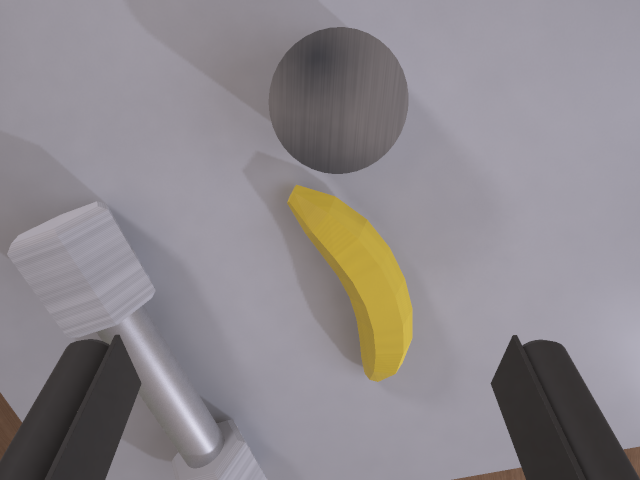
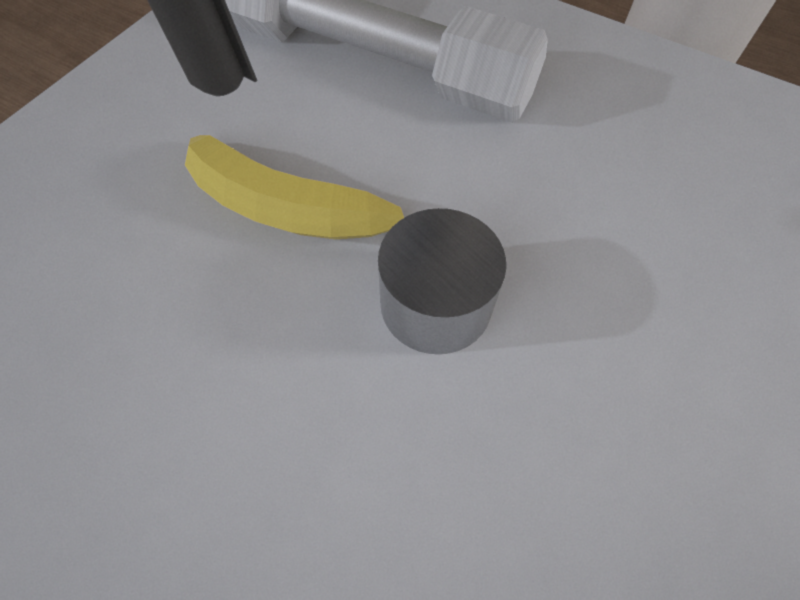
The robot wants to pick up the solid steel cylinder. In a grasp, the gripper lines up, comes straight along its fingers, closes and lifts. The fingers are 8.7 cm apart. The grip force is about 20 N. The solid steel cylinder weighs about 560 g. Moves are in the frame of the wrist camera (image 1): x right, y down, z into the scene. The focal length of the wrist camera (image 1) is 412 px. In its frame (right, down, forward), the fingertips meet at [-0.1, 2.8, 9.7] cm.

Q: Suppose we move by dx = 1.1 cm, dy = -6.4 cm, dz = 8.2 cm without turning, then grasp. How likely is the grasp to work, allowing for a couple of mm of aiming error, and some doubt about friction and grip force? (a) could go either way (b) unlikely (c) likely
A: b

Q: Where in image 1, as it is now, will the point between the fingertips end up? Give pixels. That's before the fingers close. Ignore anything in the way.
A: [343, 157]

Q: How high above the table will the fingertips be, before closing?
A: 1.4 cm

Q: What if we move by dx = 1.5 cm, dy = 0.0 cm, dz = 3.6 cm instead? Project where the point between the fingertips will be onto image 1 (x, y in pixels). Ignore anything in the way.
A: [365, 327]

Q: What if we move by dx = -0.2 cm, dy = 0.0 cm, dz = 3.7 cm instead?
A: [311, 326]

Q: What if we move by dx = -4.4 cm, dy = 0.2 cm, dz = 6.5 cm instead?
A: [205, 318]

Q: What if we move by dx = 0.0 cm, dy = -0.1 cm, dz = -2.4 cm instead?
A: [315, 393]
